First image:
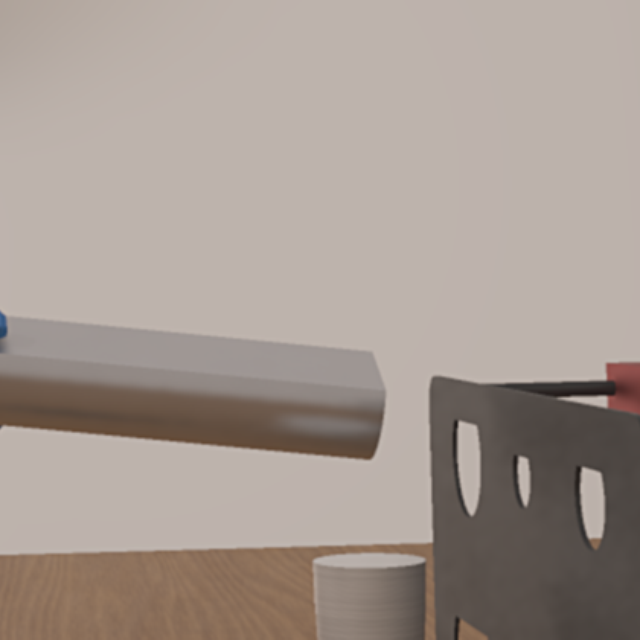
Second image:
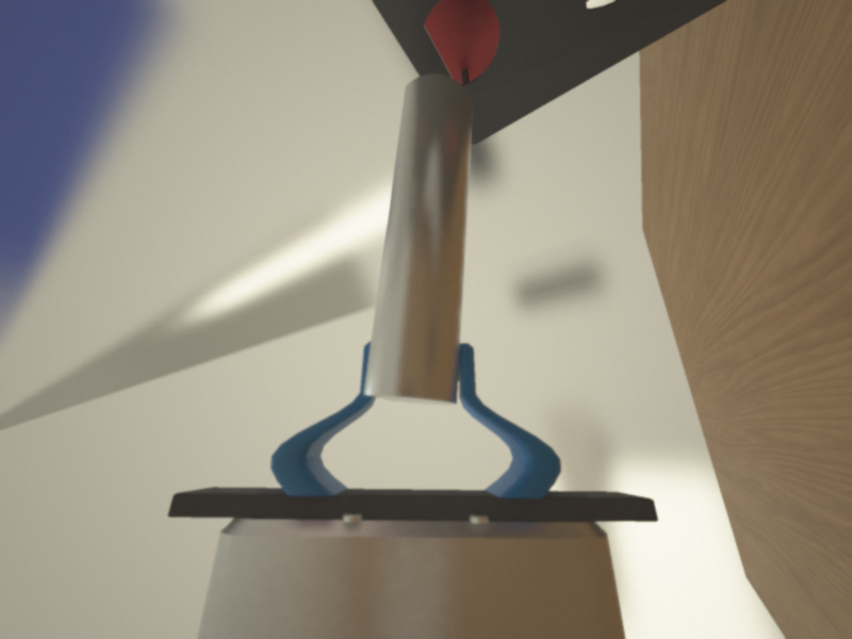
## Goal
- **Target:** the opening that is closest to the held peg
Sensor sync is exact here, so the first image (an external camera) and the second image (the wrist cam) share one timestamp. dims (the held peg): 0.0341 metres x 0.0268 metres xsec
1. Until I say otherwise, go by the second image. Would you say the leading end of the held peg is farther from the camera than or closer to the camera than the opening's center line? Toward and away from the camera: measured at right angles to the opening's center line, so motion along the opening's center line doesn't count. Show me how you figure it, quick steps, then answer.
The second image: tip at [434, 114], opening at [459, 44]
The first image: tip at [374, 401], opening at [466, 457]
Let g be the gap along the axis, d the offset away from the second image's camera, and s the offset to the right in the second image
s ≈ -12.9 mm
In the second image it looks 20.9 mm out along the axis: 0.47 g + 0.88 d + 0.06 s = 20.9
In the first image it looks 25.5 mm out along the axis: 0.97 g + 0.19 d + 0.12 s = 25.5
Solving: g = 25.8 mm, d = 10.9 mm
Final answer: Farther

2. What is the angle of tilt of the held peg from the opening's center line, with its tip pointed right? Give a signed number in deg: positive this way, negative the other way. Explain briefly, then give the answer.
Tip at [434, 114]
50 mm back along its center line: [425, 208]
If it were straight, that would be at [438, 203]
The difference has a component of 13.3 px left
At about 2.48 px/mm, that's 13.3 / 2.48 = 5.4 mm
Its rear end leans asin(5.4 / 50) = 6° that way, so its tip points right
Final answer: 6

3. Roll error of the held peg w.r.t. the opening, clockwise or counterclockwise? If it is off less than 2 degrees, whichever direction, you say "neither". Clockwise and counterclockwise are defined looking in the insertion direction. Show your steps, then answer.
Across its tip, its midline runs from [406, 118] to [464, 109]
Matched to the opening, that would run from [411, 128] to [461, 99]
So it's rolled about 22° clockwise
Final answer: Clockwise

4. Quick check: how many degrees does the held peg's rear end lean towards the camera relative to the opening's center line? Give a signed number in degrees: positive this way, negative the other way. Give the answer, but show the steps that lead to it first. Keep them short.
Tip at [434, 114]
50 mm back along its center line: [425, 208]
If it were straight, that would be at [438, 203]
The difference has a component of 5.0 px farther from the camera
At about 1.79 px/mm, that's 5.0 / 1.79 = 2.8 mm
Its rear end leans asin(2.8 / 50) = 3° that way, so its tip points closer to the camera
Final answer: -3

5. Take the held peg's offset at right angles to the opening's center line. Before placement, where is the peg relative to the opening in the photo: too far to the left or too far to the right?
It's too far to the left.

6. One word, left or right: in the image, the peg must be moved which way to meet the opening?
right
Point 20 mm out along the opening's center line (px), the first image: [397, 459]
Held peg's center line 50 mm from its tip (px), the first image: [202, 384]
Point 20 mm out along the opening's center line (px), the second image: [462, 74]
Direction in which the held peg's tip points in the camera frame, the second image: [0.09, -0.96, 0.27]
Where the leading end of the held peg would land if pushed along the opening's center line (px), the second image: [433, 76]
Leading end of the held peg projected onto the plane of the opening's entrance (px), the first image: [461, 398]
